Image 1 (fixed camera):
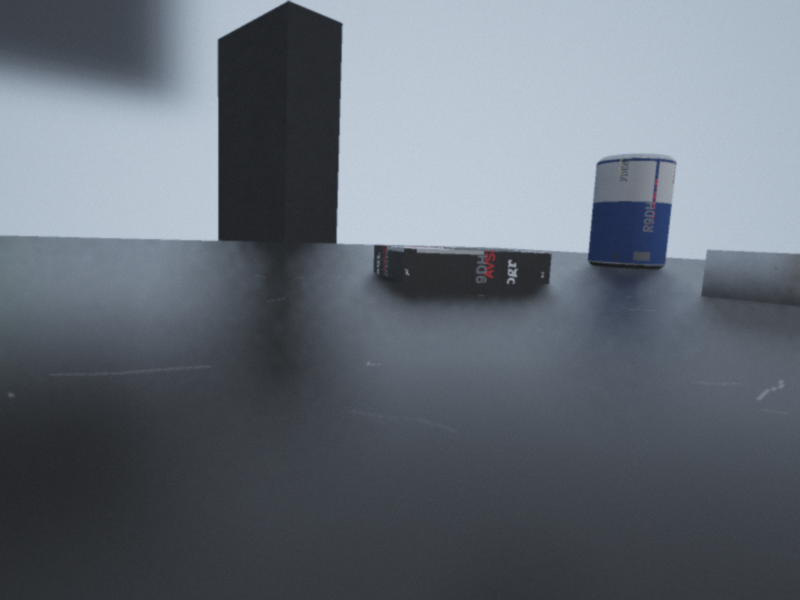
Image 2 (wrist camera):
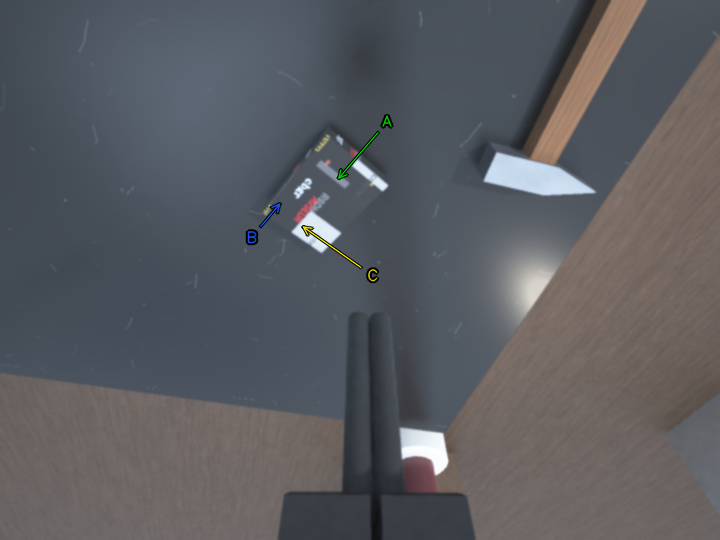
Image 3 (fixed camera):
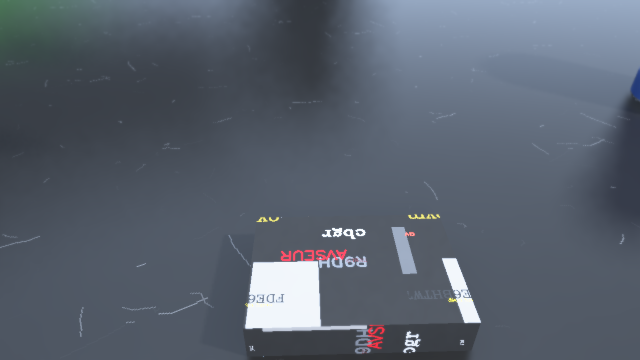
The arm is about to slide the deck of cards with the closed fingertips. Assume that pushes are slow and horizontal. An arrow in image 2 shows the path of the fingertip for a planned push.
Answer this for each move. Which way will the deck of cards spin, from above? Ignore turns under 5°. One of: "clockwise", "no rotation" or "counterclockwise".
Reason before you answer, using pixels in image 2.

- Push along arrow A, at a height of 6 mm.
Center of mass: (324, 195)
Path: (378, 132) to (338, 178)
Looking along the push, its line passes 1 mm left of the center of mass.
That leaves almost no lever to turn it.
Answer: no rotation
